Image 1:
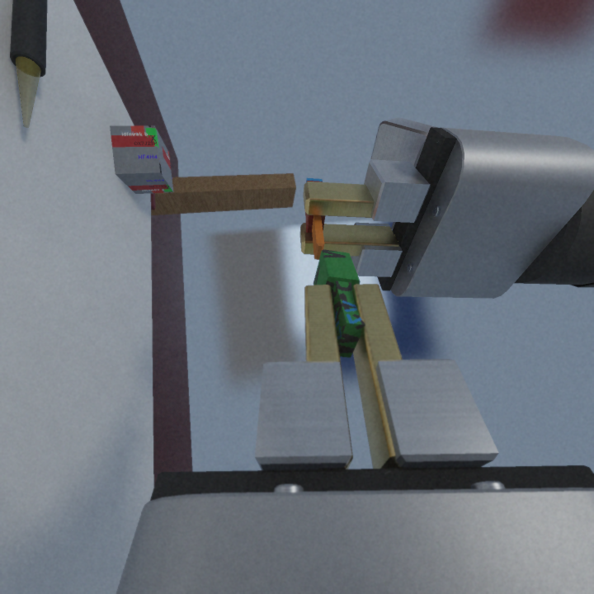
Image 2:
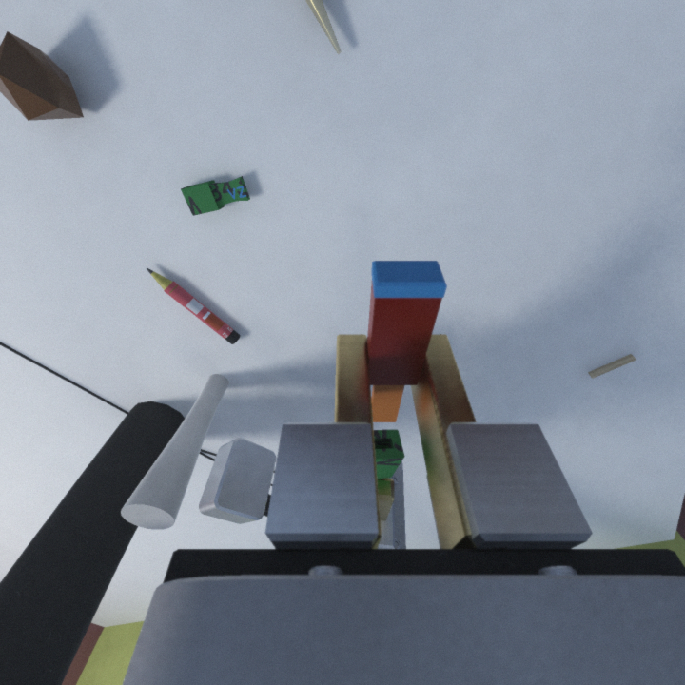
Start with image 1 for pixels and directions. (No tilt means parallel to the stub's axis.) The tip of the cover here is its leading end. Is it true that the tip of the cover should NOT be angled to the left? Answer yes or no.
yes

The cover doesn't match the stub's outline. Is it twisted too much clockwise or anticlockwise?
clockwise

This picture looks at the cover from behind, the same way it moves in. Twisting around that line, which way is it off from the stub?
Clockwise.

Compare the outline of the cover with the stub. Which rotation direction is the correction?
Counterclockwise

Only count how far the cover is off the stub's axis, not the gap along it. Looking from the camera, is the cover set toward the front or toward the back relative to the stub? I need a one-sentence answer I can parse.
It is set toward the back.

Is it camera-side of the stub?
No.

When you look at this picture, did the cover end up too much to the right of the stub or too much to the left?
right

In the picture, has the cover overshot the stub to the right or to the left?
It has overshot to the right.

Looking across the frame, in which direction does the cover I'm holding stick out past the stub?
To the right.

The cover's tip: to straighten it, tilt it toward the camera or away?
Toward, by 8°.

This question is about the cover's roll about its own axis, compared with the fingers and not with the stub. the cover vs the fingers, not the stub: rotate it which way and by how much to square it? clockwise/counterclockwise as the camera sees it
counterclockwise, 11°

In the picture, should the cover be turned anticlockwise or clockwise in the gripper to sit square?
anticlockwise
